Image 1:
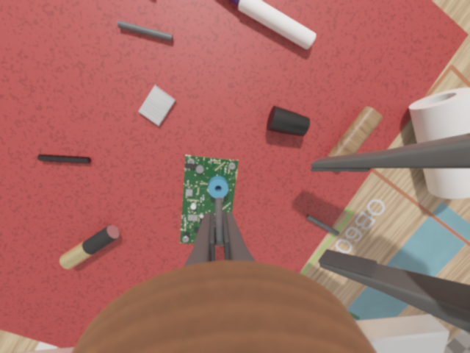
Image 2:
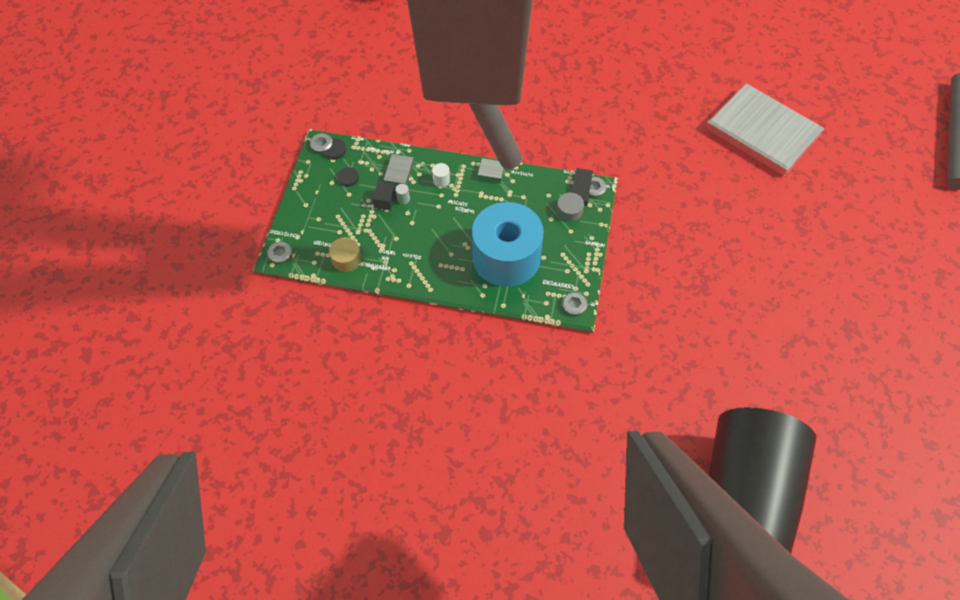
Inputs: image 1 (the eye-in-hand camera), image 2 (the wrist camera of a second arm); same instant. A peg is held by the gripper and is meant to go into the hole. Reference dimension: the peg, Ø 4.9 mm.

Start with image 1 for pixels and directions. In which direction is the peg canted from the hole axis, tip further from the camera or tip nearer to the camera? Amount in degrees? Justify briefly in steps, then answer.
Tip at (218, 199)
30 mm back along its center line: (219, 232)
If it were straight, that would be at (219, 217)
The difference has a component of 16.3 px further from the camera
At about 1.55 px/mm, that's 16.3 / 1.55 = 10.5 mm
Its back end leans asin(10.5 / 30) = 20° that way, so its tip points nearer to the camera
Answer: Nearer, 20 deg
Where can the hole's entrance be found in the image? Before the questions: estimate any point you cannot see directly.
(218, 188)
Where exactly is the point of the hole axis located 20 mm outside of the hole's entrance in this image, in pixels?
(218, 197)
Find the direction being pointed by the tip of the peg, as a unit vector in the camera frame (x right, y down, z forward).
[-0.07, -0.57, 0.82]
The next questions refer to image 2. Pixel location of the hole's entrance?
(507, 231)
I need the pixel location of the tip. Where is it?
(511, 159)
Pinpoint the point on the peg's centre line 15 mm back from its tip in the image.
(486, 110)
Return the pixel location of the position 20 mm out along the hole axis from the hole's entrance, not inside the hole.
(510, 177)
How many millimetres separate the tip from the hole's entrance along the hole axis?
25.9 mm
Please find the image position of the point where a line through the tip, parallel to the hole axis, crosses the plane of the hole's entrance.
(508, 231)
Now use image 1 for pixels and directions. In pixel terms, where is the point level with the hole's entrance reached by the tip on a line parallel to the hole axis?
(218, 188)
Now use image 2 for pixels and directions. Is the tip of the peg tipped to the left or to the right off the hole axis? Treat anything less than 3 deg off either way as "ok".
Right
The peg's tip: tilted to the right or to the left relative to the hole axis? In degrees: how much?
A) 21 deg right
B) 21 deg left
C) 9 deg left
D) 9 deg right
A
